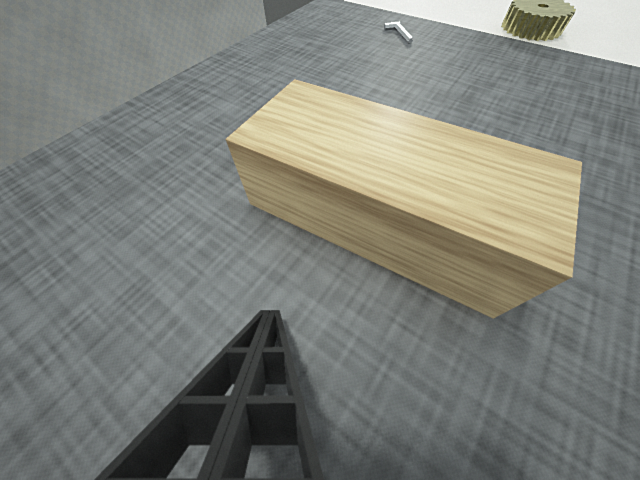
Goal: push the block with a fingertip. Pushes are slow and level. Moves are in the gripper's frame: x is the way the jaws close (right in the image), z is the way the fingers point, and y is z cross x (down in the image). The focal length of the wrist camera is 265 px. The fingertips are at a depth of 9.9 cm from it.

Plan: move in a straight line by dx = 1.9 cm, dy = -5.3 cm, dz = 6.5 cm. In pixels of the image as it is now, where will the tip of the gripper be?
(321, 165)

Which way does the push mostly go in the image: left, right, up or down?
up

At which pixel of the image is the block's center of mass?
(384, 187)

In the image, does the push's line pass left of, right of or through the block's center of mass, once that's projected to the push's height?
Left of it

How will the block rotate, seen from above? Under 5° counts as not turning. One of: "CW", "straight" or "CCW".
CW

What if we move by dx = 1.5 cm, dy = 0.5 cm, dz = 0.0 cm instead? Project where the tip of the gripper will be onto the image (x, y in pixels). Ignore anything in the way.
(310, 332)

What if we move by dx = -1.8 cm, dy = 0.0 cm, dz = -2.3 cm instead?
(194, 370)
